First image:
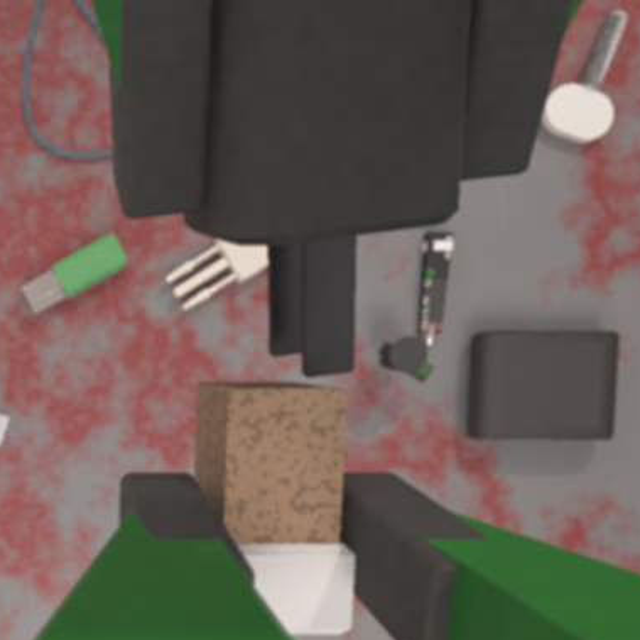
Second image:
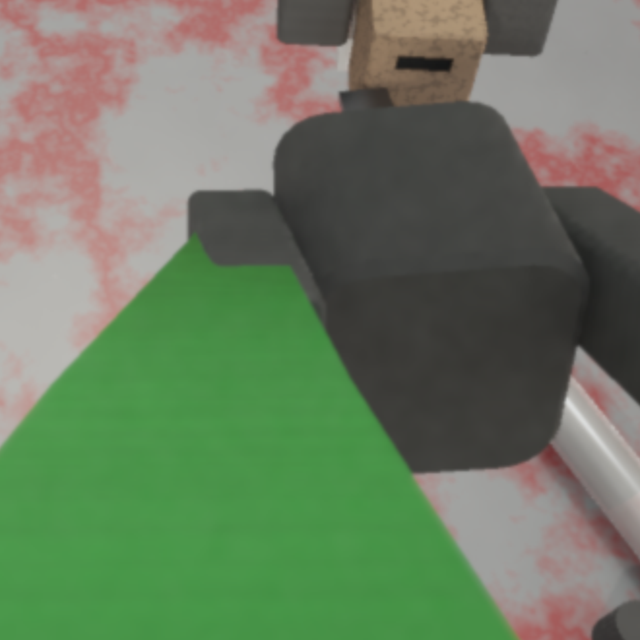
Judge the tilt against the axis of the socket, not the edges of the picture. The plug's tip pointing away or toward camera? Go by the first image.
away
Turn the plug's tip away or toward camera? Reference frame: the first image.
toward
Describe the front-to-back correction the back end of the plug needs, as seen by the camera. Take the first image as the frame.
Leaning away from the camera
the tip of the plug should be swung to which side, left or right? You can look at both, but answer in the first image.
left
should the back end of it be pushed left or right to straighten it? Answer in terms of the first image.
right
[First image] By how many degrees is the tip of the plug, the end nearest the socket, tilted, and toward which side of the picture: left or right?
3° to the right
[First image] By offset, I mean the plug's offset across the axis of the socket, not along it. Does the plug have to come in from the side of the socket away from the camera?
Yes
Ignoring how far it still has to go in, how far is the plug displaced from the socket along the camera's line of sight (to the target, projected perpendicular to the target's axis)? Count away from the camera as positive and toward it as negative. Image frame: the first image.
+5.7 mm
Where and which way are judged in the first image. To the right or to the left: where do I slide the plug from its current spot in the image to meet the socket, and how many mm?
To the left, 5.5 mm
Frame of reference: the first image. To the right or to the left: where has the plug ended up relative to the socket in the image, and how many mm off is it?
To the right, 5.5 mm
